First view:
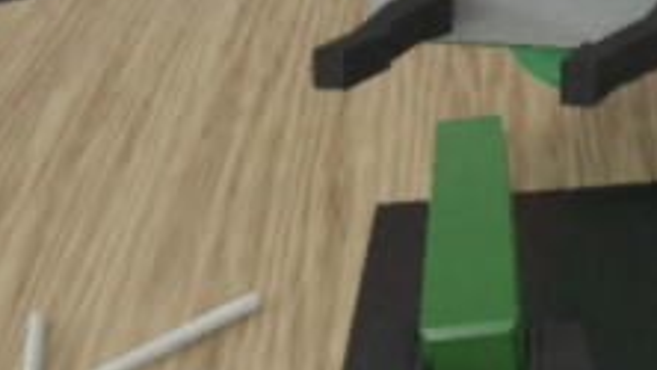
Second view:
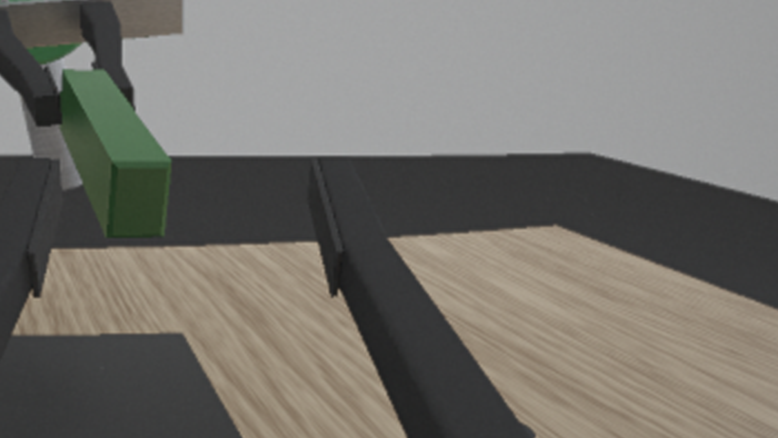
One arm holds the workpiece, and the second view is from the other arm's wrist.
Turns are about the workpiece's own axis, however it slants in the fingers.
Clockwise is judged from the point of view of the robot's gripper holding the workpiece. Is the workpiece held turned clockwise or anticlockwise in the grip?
Anticlockwise
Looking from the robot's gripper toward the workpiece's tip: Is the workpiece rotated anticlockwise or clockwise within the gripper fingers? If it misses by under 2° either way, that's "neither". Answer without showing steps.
Anticlockwise
